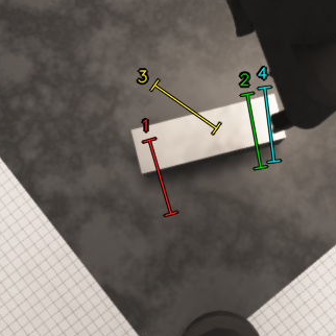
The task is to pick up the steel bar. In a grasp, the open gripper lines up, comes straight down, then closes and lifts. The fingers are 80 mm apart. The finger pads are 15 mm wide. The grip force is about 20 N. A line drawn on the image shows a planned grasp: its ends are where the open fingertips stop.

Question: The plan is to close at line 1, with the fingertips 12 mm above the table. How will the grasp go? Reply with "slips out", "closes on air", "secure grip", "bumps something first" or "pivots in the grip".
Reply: bumps something first
